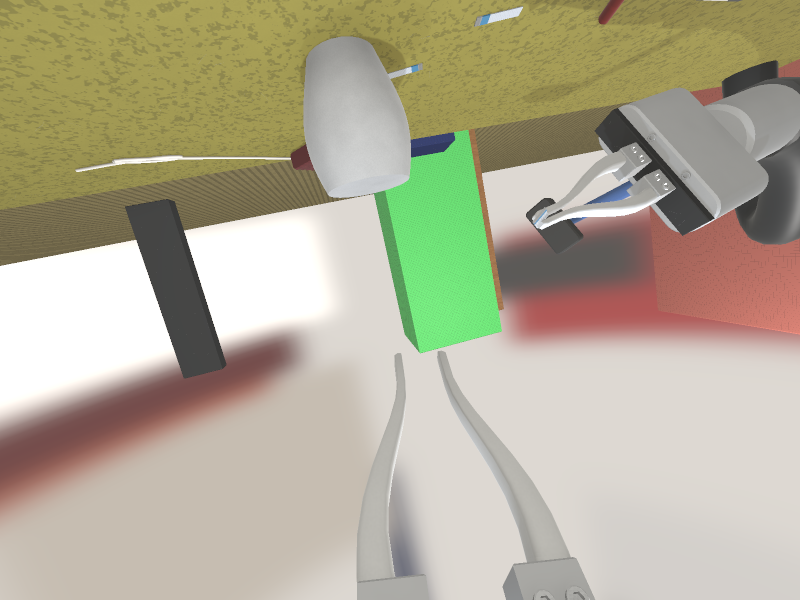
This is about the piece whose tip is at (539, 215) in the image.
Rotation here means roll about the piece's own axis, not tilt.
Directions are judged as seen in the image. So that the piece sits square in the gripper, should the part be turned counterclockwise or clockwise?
Clockwise

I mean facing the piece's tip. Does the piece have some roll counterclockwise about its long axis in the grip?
Yes

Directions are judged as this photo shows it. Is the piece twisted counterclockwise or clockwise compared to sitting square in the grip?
Counterclockwise
